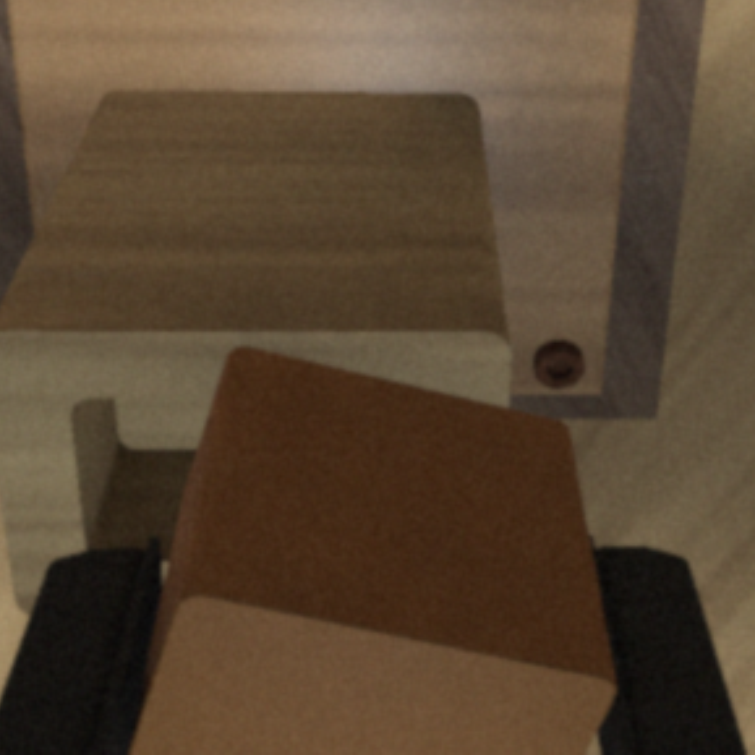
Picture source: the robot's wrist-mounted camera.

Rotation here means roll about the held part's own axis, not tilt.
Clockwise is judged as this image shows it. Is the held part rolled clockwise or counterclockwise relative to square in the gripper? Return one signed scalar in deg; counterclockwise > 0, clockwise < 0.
-16

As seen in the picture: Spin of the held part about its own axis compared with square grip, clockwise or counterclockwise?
clockwise

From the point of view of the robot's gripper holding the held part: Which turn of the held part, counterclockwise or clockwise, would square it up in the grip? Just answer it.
counterclockwise

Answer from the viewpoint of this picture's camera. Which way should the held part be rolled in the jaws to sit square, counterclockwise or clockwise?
counterclockwise
